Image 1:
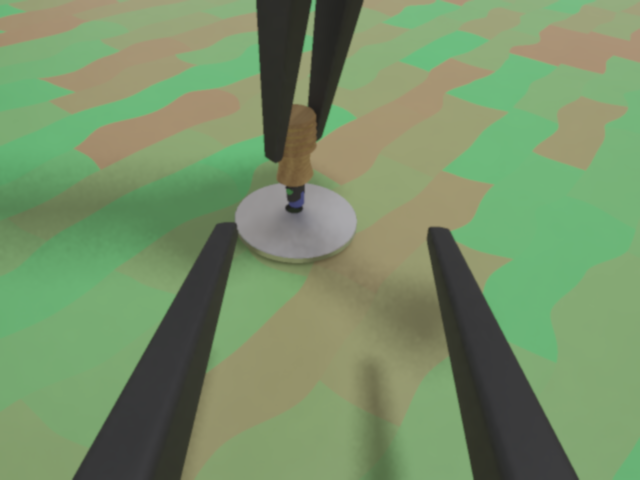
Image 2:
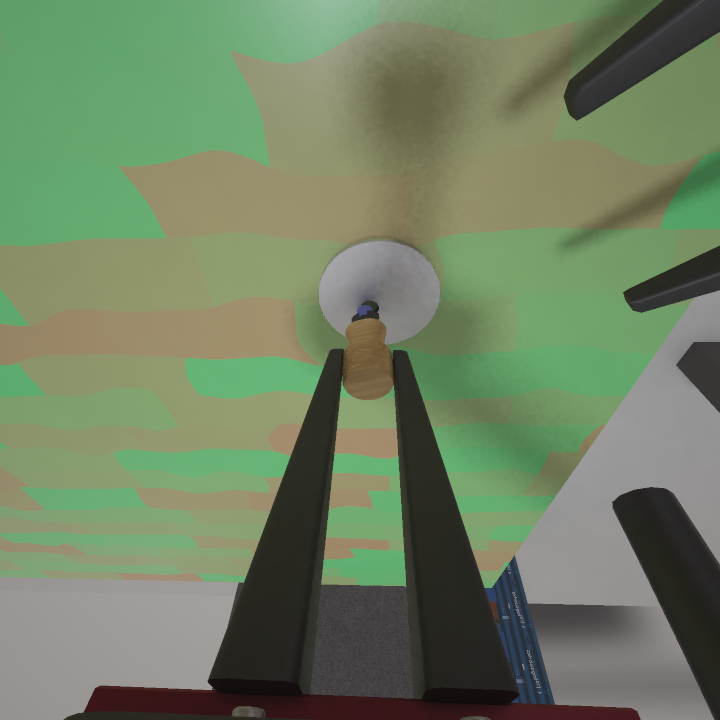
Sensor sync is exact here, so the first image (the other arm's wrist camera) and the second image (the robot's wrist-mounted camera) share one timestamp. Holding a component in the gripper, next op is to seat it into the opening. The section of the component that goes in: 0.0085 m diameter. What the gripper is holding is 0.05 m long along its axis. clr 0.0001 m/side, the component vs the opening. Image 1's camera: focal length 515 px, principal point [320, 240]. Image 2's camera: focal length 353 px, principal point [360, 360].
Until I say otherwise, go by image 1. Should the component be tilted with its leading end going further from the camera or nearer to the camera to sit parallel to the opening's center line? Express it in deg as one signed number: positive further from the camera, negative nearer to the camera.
0
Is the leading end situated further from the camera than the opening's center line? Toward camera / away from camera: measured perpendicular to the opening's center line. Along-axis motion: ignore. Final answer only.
Yes
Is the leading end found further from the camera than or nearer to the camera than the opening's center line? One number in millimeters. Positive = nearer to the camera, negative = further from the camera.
-2
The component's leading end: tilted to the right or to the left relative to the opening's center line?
Right
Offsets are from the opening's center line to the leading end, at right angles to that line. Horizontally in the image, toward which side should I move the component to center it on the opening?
The left.
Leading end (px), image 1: [296, 202]
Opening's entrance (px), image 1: [294, 208]
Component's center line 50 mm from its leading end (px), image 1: [291, 114]
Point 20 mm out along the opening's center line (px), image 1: [295, 175]
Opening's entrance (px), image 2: [369, 308]
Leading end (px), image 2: [364, 311]
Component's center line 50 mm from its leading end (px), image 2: [368, 384]
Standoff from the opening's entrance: 2 mm
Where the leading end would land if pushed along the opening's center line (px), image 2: [364, 309]
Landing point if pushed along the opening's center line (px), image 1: [296, 205]
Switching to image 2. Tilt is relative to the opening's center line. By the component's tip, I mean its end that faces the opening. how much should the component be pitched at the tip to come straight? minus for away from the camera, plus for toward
-3°
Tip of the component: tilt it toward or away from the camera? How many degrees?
Away, 3°
